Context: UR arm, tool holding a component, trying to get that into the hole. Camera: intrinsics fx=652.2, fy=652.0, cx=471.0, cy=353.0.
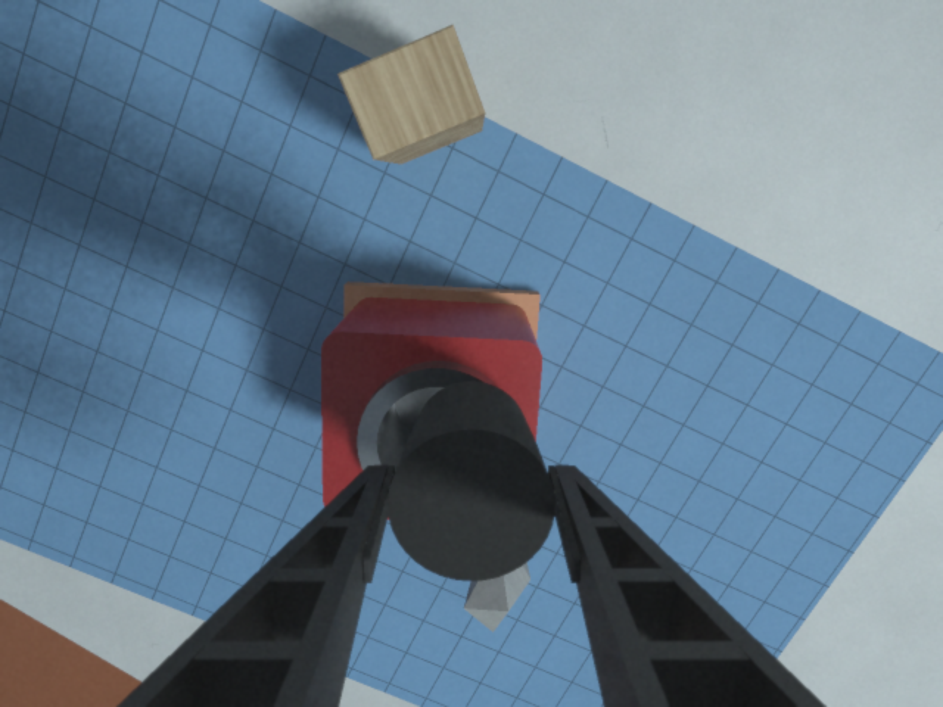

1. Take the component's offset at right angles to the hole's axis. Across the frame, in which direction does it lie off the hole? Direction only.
right
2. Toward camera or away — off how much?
4.9 mm toward the camera.
